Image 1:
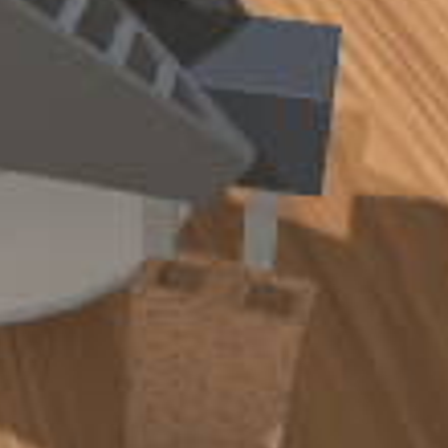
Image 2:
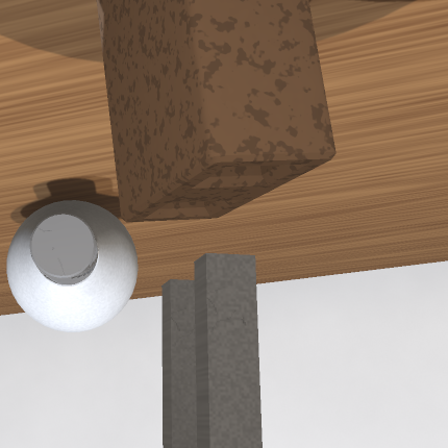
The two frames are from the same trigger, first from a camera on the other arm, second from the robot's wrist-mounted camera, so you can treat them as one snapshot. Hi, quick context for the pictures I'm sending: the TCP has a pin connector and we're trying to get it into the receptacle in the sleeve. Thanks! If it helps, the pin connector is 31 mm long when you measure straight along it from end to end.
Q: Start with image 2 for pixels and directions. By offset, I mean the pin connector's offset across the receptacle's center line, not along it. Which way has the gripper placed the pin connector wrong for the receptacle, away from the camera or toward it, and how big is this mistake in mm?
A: Toward the camera, 3.0 mm.
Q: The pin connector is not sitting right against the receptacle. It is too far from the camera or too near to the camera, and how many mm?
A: Too near to the camera, by 3.0 mm.
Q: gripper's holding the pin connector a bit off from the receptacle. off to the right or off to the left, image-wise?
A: to the left
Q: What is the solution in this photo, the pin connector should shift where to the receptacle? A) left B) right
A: B
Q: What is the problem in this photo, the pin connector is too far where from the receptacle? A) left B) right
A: A
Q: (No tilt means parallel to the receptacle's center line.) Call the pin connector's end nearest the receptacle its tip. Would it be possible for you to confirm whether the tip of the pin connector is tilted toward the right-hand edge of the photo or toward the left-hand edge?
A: It is tilted toward the right-hand edge.
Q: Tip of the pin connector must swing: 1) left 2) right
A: 1
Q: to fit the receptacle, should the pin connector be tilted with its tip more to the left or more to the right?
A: left
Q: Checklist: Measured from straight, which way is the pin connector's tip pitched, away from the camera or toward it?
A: The tip is pitched 3° away from the camera.
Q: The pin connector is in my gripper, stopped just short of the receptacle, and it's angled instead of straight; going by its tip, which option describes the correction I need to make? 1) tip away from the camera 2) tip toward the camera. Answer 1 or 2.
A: 2
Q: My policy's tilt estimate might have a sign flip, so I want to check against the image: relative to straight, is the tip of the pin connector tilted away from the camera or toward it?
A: The tip is tilted away from the camera.
